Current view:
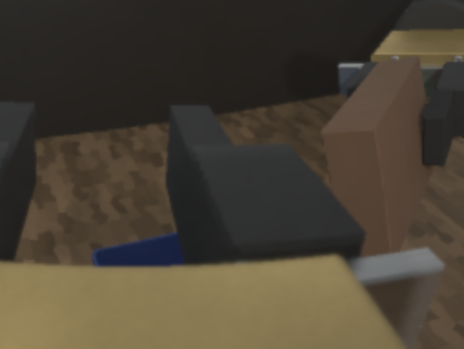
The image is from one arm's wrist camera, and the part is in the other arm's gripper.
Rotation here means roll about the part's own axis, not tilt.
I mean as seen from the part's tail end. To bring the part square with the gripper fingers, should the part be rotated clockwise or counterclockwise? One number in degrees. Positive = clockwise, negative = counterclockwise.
-8
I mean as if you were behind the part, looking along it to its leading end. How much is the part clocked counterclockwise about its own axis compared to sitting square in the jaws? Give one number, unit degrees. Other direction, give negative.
-8
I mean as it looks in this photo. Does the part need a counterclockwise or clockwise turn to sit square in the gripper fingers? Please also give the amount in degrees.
Clockwise, 8°
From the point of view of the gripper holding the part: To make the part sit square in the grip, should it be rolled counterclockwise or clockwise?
Counterclockwise
